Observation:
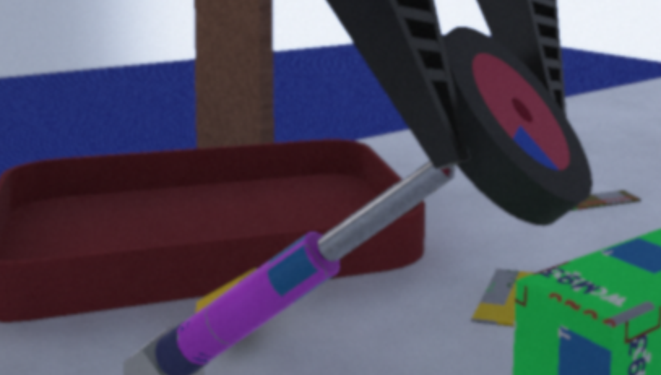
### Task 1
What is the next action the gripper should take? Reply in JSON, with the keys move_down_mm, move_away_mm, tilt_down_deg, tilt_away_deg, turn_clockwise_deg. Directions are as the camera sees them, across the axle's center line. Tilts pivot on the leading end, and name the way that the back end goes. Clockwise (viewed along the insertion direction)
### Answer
{"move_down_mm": -0.1, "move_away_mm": 0.7, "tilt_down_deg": 3, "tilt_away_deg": 4, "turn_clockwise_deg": 0}
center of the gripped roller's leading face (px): [489, 136]
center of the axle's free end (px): [449, 163]
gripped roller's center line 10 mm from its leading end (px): [521, 111]
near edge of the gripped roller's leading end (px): [452, 163]
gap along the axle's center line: 12 mm
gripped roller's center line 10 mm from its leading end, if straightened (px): [523, 112]
